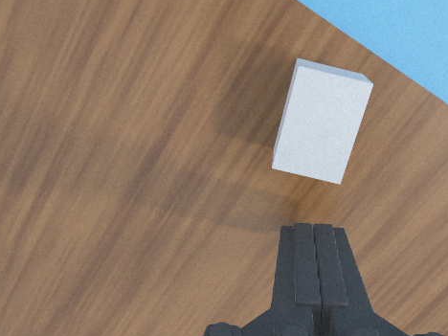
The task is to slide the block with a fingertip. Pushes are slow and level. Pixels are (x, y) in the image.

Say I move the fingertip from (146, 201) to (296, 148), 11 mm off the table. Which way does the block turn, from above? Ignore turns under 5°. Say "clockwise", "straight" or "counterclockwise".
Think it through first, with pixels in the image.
In the image, it goes mostly right.
The center of mass is at (318, 119). Projected to the push's height, it's at (319, 123).
The push's line passes below the center of mass.
Pushing right, below the center of mass, turns it counterclockwise.
Answer: counterclockwise
